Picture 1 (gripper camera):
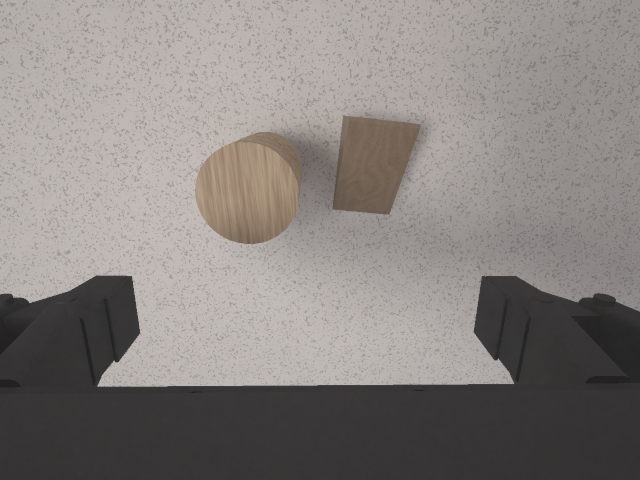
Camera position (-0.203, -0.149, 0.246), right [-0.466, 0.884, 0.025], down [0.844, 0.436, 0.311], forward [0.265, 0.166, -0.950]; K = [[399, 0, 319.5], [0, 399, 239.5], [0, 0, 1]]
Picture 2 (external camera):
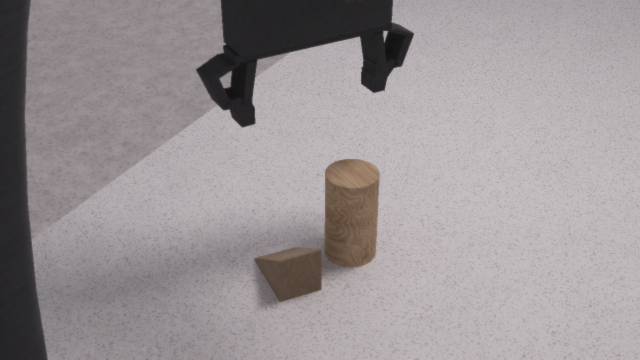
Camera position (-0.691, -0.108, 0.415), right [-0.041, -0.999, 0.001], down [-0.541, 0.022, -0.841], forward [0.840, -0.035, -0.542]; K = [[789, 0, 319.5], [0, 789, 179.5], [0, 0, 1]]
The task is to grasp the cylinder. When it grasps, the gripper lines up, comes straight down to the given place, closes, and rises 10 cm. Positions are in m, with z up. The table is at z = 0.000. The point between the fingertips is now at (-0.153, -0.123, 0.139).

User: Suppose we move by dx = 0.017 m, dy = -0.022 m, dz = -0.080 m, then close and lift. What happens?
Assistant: It slips out as the fingers close.
